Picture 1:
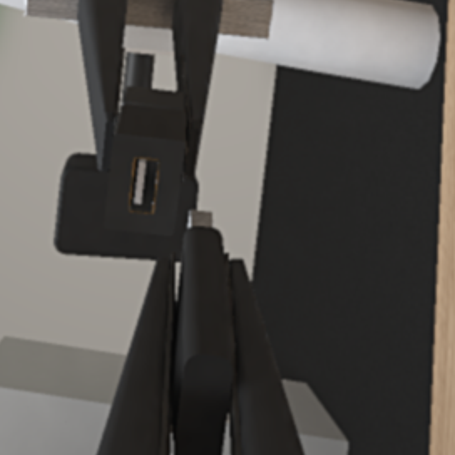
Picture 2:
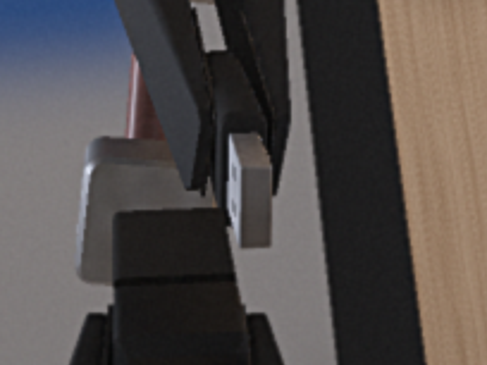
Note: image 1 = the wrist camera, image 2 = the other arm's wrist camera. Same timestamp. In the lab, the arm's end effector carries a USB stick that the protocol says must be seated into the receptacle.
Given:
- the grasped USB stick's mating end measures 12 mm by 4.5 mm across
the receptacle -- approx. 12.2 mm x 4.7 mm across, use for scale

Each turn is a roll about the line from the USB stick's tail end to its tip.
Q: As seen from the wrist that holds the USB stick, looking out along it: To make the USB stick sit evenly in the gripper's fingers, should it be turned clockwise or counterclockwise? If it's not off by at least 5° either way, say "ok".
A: Counterclockwise
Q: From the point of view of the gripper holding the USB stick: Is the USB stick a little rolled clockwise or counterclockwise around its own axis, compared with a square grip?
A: Clockwise
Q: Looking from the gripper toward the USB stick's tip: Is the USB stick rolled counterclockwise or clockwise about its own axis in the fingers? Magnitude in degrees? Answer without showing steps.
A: Clockwise, 7°
